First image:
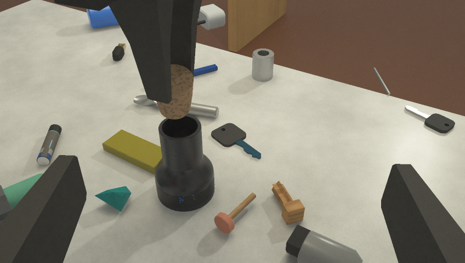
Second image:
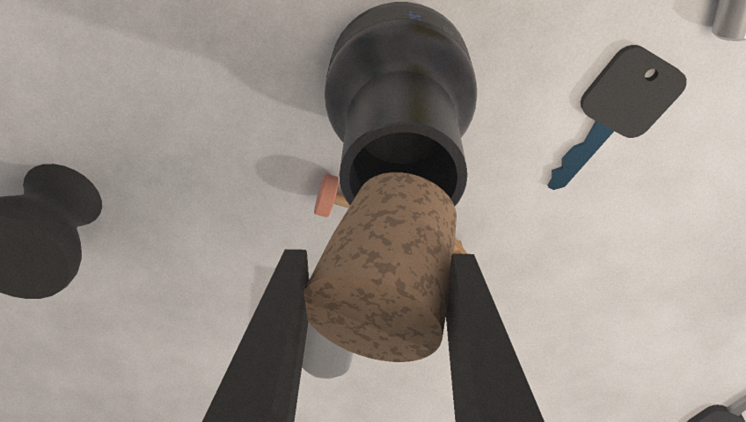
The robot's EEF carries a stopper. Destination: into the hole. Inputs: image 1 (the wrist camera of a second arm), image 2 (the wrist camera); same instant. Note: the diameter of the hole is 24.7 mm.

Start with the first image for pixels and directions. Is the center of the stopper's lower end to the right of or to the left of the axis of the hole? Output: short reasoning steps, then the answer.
Leading end at (174, 106), hole at (179, 126)
Gap along the axis ≈ 15.4 mm
Pushed straight in, it lands at (176, 125)
Its miss has a component of 3.1 px left
Scale that way ≈ 1.47 px/mm
Offset = 3.1 / 1.47 = 2.1 mm
So: left
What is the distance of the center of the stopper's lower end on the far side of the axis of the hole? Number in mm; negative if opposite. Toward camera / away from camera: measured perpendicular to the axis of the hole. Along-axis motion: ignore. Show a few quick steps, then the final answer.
The first image: leading end at (174, 106), hole at (179, 126)
The second image: leading end at (406, 210), hole at (403, 180)
Let g be the gap along the axis, d the offset away from the first image's camera, and s the offset to the right in the first image
s ≈ -2.1 mm
In the first image it looks 13.2 mm out along the axis: 0.8 g + 0.6 d = 13.2
In the second image it looks 0.4 mm across the axis (right is positive): 0.88 d + 0.47 s = 0.4
Solving: g = 15.3 mm, d = 1.6 mm
So: 1.6
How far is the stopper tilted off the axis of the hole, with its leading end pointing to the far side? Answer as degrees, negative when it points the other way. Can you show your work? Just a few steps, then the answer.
If it were straight, the stopper would be seen about 56° from end-on
It's seen about 38° from end-on
Its rear end leans 56 - 38 = 18° to the near side, so its leading end points to the far side
So: 18
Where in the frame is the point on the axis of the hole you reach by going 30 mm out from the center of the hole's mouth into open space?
(176, 89)
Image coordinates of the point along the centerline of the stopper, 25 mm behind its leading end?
(173, 81)
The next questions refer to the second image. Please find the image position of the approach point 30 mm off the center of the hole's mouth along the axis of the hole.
(405, 268)
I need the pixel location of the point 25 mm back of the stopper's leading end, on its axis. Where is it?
(373, 311)
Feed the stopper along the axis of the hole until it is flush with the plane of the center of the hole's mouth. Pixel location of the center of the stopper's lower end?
(404, 170)
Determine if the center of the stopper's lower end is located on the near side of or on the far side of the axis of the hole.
near side
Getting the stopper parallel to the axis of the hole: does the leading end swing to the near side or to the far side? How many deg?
far side, 10°
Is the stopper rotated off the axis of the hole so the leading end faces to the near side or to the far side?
near side
